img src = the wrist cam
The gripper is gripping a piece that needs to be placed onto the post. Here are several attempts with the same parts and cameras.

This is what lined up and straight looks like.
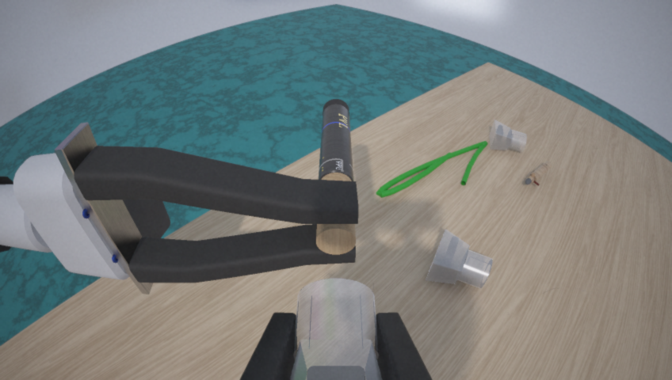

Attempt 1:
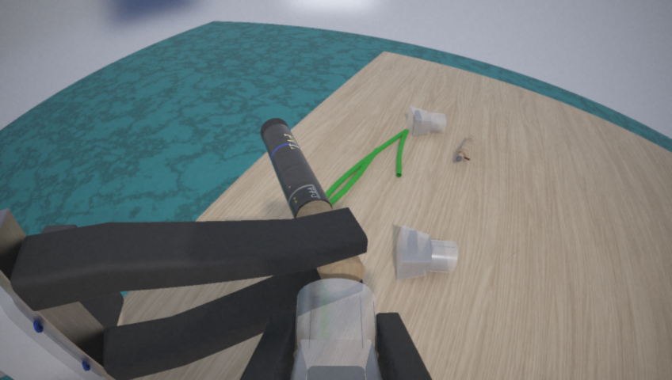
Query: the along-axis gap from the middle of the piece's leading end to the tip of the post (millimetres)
6 mm
